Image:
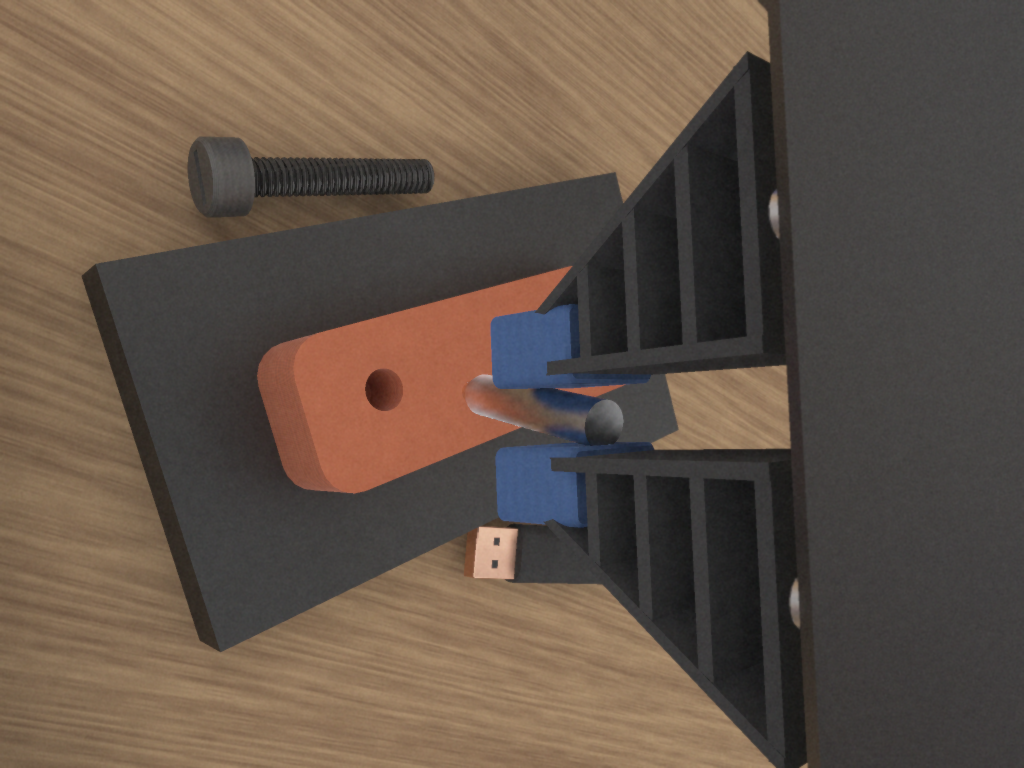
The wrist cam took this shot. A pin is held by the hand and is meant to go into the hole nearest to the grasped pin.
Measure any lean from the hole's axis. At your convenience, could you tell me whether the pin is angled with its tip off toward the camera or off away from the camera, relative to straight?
Away

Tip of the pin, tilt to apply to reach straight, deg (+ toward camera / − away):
4.5°

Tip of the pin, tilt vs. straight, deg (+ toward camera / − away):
-4.5°

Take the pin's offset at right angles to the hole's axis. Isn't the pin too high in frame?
No

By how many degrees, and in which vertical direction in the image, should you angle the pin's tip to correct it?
10.5° down

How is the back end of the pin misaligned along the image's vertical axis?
Tilted down

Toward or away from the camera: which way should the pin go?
Toward the camera

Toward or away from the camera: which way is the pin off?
Away from the camera

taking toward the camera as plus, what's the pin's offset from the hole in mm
-1.3 mm
